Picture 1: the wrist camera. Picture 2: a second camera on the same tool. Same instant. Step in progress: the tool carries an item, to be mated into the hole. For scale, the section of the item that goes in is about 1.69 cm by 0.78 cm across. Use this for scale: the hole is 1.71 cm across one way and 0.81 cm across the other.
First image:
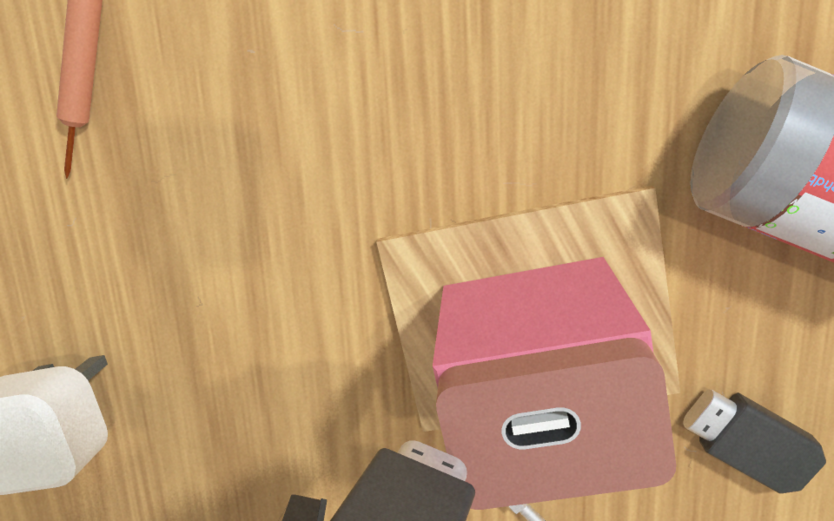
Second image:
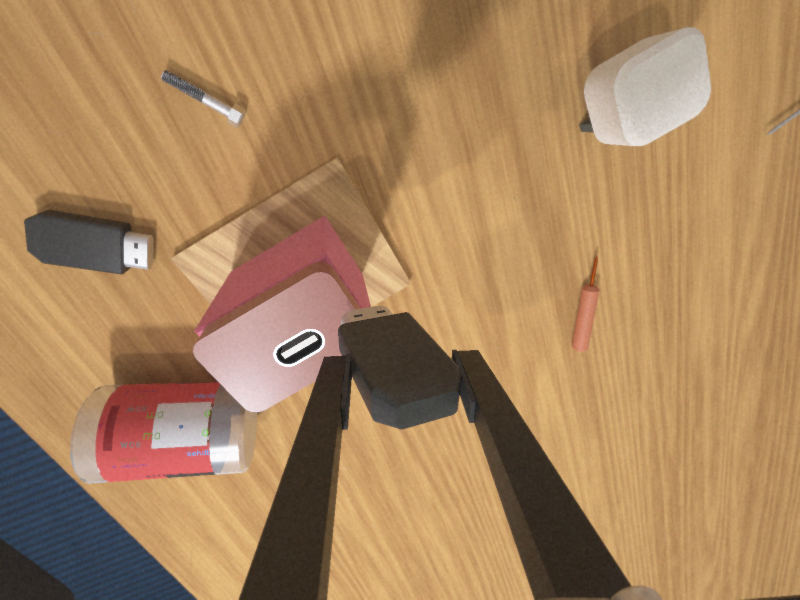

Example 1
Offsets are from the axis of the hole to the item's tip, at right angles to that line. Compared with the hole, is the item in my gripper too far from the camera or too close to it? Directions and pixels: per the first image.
It's too far from the camera.
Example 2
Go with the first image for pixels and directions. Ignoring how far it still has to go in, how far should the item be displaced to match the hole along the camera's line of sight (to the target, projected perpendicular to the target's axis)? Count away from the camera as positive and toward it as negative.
-4.7 mm
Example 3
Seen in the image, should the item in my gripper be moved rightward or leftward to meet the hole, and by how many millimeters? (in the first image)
Rightward, 25.8 mm
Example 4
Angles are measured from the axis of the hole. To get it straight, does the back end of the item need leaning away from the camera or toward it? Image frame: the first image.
Away from the camera
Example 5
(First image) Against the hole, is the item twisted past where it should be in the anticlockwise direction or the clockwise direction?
clockwise
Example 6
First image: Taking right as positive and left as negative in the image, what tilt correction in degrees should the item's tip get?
-11°
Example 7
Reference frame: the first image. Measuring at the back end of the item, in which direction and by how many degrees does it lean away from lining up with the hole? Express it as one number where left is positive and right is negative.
+11°
